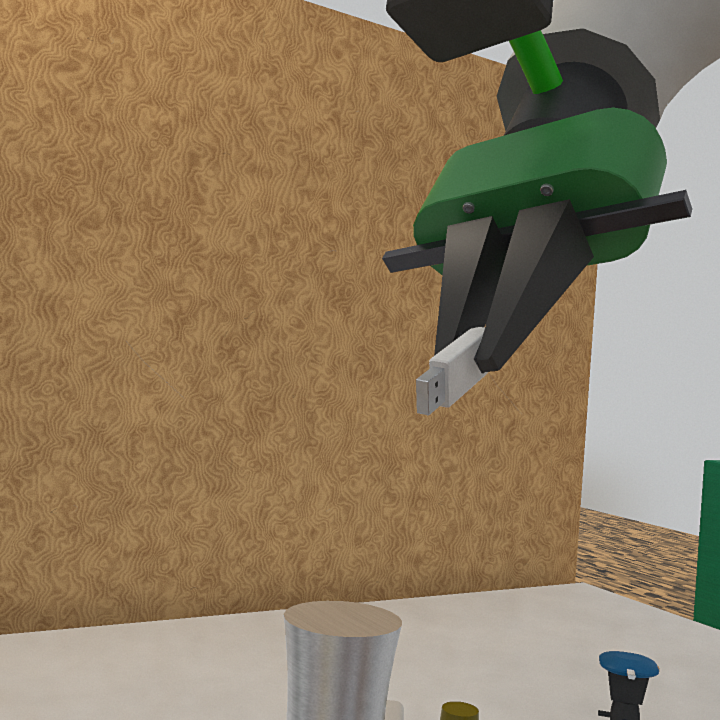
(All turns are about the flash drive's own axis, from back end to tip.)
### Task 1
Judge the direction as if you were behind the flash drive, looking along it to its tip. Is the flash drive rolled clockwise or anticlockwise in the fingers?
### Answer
Anticlockwise
